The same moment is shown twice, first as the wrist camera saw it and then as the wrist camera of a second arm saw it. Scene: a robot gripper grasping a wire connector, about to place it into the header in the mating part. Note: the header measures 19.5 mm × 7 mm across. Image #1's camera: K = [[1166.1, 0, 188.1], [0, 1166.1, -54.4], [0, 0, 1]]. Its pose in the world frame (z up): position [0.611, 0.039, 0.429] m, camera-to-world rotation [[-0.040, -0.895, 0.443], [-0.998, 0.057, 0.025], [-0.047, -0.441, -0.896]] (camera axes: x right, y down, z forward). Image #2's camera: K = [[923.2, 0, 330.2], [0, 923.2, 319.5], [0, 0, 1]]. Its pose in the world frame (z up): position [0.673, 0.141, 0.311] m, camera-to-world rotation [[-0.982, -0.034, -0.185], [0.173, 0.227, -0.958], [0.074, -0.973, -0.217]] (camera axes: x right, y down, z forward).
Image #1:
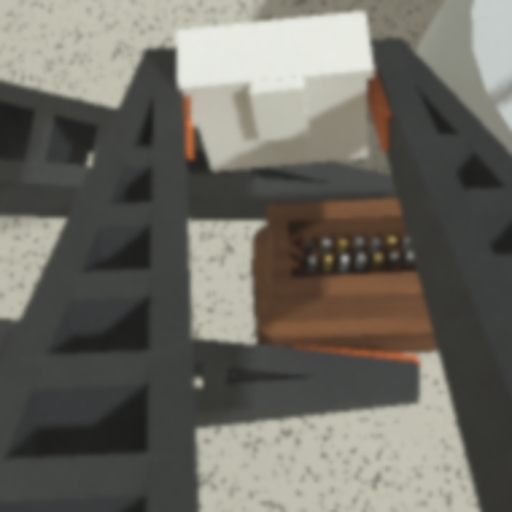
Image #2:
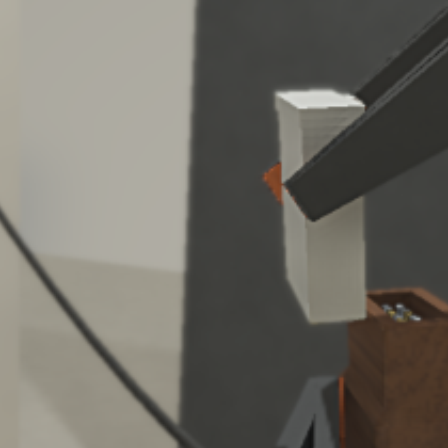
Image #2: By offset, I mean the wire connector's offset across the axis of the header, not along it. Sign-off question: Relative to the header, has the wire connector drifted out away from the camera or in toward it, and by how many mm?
In toward the camera, 11.4 mm
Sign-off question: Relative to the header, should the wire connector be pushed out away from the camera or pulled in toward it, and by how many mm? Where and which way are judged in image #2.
Out away from the camera, 11.4 mm
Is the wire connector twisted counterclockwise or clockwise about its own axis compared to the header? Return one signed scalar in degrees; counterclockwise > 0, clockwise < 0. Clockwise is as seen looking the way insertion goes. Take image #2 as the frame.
0.0
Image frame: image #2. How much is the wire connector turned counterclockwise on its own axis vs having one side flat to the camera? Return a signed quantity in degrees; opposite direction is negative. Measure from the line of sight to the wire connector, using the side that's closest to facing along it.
9.3
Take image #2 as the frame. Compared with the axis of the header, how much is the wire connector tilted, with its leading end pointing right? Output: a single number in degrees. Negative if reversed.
-0.8
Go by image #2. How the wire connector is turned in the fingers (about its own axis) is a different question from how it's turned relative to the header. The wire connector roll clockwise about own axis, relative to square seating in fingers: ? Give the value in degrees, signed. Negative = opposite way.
0.0
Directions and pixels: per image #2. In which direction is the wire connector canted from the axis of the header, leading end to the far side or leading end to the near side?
far side
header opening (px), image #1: [370, 245]
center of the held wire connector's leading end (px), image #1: [287, 140]
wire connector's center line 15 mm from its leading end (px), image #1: [278, 87]
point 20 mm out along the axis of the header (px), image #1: [389, 183]
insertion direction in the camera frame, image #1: [0.03, 0.54, 0.84]
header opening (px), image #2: [404, 304]
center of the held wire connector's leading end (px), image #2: [323, 298]
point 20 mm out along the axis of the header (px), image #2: [400, 155]
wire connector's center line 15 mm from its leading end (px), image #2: [319, 177]
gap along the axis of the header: 3.5 mm
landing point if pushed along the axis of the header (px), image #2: [324, 326]
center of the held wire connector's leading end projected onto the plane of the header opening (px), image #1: [286, 151]
